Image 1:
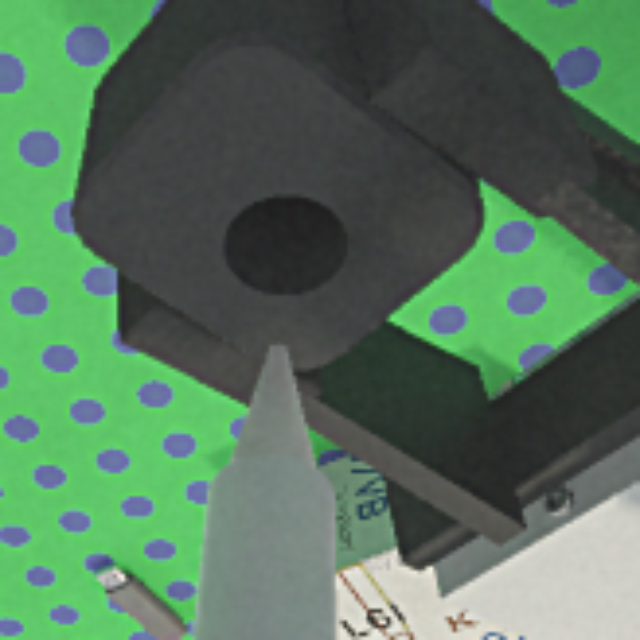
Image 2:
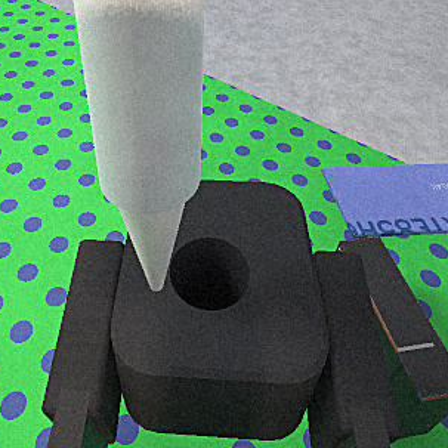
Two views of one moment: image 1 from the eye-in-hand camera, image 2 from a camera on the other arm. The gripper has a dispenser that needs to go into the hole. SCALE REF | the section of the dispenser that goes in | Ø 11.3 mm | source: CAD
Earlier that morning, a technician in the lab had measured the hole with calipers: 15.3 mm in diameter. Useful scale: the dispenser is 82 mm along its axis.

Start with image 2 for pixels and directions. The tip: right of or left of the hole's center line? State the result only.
left

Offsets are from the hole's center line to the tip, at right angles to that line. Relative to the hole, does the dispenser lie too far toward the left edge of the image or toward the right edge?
It lies too far toward the left edge.

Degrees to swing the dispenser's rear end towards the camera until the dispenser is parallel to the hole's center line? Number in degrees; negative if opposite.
3

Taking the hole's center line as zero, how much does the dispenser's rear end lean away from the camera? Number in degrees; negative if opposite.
3

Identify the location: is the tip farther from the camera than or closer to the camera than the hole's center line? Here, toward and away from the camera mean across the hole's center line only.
closer

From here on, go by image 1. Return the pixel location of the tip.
[278, 351]

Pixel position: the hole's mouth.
[285, 247]

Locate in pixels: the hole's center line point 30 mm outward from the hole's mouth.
[288, 416]

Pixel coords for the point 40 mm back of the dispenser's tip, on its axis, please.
[266, 599]

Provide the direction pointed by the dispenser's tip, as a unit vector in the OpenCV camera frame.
[0.10, -0.67, 0.74]

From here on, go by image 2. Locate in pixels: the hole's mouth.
[209, 271]

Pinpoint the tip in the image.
[156, 285]

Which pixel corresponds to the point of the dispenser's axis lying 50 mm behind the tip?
[141, 18]

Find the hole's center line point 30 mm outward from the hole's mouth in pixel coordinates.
[215, 159]

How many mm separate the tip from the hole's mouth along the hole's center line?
6.3 mm

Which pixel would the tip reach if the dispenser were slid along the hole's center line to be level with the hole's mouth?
[157, 304]

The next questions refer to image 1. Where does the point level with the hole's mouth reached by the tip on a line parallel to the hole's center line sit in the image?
[277, 319]

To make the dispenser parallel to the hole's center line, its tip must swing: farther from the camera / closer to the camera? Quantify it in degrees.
closer, 2°

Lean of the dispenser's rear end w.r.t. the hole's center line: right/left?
left

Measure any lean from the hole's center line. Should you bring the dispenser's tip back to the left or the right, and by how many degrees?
The left, 2°
